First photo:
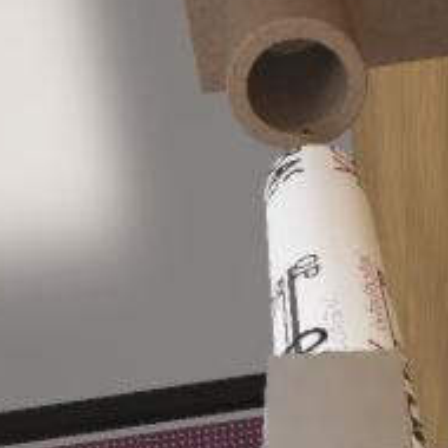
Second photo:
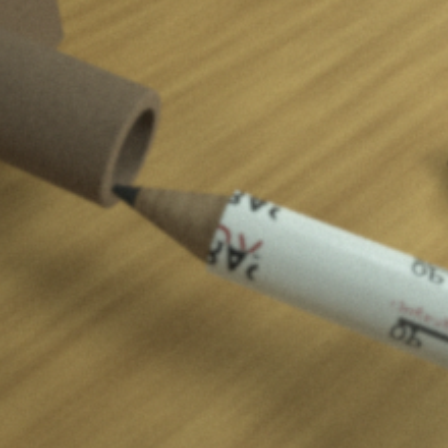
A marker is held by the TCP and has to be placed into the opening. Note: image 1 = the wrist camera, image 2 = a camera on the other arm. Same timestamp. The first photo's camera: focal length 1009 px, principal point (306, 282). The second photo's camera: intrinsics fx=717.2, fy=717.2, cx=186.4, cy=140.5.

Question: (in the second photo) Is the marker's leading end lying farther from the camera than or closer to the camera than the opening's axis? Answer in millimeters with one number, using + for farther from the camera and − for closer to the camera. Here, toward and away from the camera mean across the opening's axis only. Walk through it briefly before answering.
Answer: The second photo: leading end at (112, 188), opening at (133, 150)
The first photo: leading end at (305, 133), opening at (297, 87)
Let g be the gap along the axis, d the offset away from the second photo's camera, and s the offset downward in the second photo
s ≈ 8.8 mm
In the second photo it looks -0.9 mm out along the axis: 0.96 g + 0.27 d - 0.01 s = -0.9
In the first photo it looks 0.3 mm across the axis (right is positive): 0.91 d + 0.42 s = 0.3
Solving: g = 0.2 mm, d = -3.7 mm
=> -3.7
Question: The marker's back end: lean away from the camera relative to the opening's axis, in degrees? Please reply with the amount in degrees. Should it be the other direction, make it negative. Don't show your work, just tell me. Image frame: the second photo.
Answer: 1
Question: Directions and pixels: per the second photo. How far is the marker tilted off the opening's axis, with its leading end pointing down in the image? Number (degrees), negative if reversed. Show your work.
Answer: Leading end at (112, 188)
50 mm back along its center line: (352, 282)
If it were straight, that would be at (348, 293)
The difference has a component of 11.5 px up in the image
At about 5.36 px/mm, that's 11.5 / 5.36 = 2.1 mm
Its back end leans asin(2.1 / 50) = 2° that way, so its leading end points down in the image
=> 2
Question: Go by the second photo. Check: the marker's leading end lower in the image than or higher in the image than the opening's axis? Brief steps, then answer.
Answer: Leading end at (112, 188), opening at (133, 150)
Gap along the axis ≈ 0.2 mm
Pushed straight in, it lands at (111, 187)
Its miss has a component of 43.0 px down in the image
Scale that way ≈ 4.91 px/mm
Offset = 43.0 / 4.91 = 8.8 mm
=> Lower
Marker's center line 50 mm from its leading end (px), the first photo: (326, 270)
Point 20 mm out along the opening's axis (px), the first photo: (304, 136)
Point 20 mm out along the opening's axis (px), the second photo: (221, 188)
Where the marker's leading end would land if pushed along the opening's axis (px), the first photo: (305, 132)
